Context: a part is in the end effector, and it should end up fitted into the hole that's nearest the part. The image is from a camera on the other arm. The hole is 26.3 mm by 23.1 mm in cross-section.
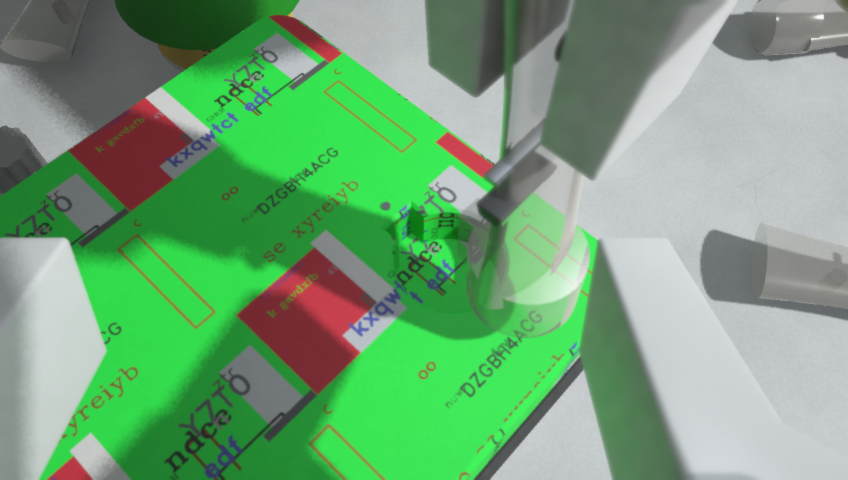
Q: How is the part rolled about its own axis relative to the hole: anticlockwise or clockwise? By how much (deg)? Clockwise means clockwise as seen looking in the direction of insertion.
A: 0°
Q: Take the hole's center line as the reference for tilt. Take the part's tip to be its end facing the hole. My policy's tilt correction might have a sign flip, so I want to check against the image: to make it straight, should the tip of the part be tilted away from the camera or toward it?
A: The tip should be tilted away from the camera.
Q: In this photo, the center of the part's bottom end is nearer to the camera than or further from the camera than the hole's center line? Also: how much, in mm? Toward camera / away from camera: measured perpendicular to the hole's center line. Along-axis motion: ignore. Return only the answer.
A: Nearer, 9 mm
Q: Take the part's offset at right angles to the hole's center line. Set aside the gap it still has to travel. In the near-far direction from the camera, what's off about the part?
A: It's too near the camera.
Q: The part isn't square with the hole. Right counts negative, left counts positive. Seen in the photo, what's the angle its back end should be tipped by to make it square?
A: -3°
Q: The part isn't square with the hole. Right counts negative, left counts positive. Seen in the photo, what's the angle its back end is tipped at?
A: 3°
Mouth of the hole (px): (449, 258)
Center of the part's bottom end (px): (520, 292)
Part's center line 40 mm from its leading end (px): (545, 158)
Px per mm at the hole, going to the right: 4.9
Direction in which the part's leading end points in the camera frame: [0.03, 0.53, 0.85]
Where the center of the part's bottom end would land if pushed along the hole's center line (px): (514, 313)
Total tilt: 4°
